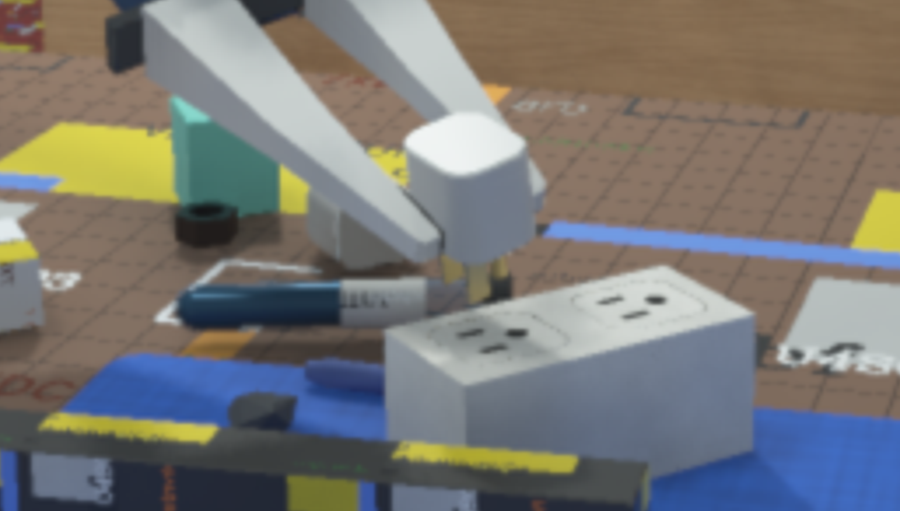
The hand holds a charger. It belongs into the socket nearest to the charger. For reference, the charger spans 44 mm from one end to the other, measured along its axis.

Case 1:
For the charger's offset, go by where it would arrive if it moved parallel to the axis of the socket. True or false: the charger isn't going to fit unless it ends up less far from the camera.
True

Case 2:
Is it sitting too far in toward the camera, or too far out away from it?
Too far out away from it

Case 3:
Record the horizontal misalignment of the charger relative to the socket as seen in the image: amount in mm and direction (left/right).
4 mm left

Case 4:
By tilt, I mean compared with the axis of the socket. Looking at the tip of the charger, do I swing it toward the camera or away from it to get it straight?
Toward

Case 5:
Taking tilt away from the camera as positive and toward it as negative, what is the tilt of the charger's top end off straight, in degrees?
-11°

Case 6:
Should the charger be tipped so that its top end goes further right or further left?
right

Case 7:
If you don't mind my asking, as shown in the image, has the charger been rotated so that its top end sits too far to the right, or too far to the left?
Its top end sits 5° too far to the left.
